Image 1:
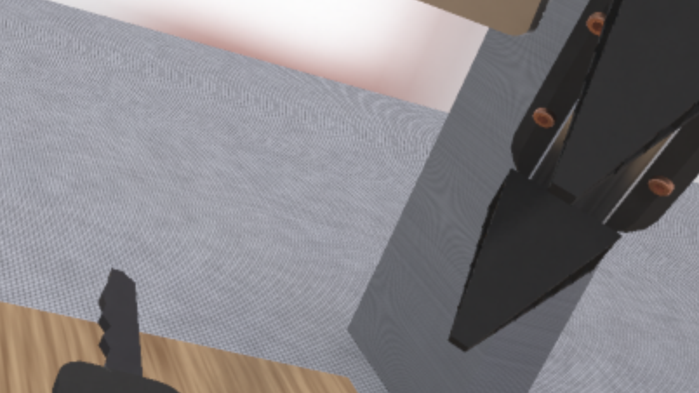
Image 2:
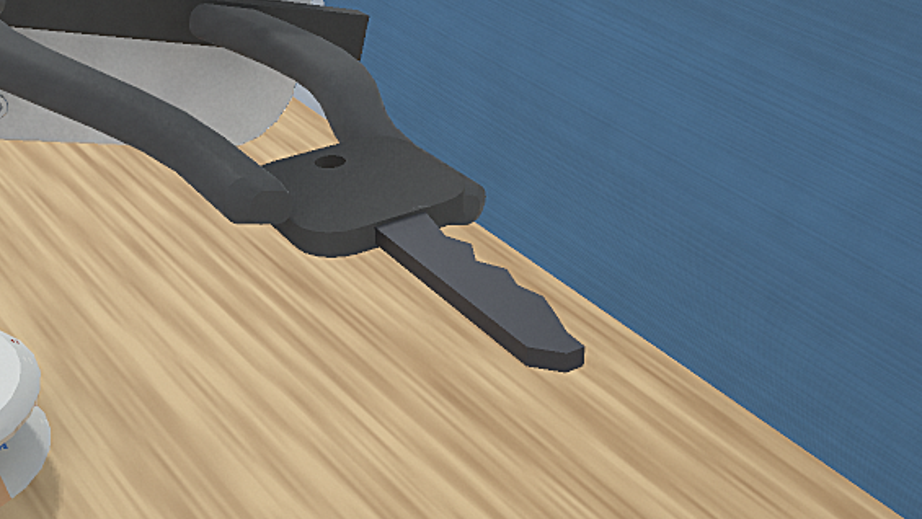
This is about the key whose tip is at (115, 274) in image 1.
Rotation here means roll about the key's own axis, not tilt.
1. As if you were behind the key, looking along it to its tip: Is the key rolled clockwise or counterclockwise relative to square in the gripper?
clockwise

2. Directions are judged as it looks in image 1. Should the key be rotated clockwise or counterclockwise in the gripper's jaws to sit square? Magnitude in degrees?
counterclockwise, 17°

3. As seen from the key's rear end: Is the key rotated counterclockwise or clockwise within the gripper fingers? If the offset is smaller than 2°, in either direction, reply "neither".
clockwise
